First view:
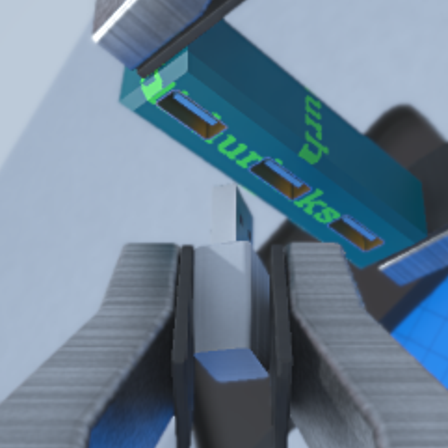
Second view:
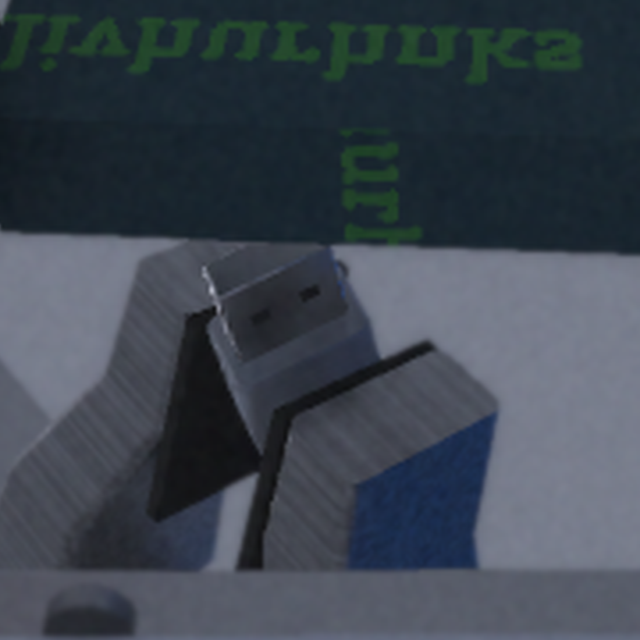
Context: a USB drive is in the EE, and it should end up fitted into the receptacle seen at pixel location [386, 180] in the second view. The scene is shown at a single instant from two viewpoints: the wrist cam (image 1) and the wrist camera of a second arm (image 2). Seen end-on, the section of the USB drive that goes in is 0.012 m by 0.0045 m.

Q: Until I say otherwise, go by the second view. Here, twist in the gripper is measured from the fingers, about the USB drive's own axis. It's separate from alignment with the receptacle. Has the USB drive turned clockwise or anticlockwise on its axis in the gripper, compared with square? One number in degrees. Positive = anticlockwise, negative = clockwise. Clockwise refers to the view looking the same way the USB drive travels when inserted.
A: 16

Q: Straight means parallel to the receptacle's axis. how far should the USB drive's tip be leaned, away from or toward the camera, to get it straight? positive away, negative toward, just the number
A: +3°

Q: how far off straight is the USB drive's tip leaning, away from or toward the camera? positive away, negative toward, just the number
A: -3°

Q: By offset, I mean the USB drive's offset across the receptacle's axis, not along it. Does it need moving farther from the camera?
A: No.

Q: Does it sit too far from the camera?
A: Yes.

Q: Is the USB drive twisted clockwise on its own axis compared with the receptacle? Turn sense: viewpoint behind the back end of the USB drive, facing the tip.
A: Yes

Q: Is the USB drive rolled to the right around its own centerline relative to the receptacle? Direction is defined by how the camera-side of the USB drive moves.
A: Yes

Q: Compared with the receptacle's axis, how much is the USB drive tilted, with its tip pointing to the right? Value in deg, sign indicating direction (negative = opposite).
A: -7

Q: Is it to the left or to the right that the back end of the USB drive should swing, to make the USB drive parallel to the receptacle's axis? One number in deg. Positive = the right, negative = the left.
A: -7

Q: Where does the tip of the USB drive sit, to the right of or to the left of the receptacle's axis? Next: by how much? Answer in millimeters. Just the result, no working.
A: 12 mm left
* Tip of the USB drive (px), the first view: (232, 201)
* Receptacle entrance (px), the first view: (280, 179)
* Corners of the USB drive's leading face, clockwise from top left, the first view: (210, 185), (235, 182), (253, 216), (230, 219)
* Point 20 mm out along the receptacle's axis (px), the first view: (279, 265)
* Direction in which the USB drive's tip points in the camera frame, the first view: [-0.01, -0.86, 0.50]
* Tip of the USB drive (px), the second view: (266, 255)
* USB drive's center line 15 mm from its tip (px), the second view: (292, 338)
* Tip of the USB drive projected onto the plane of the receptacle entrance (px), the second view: (258, 171)
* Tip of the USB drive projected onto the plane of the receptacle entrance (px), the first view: (235, 149)

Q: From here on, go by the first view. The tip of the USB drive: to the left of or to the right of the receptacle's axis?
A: Left
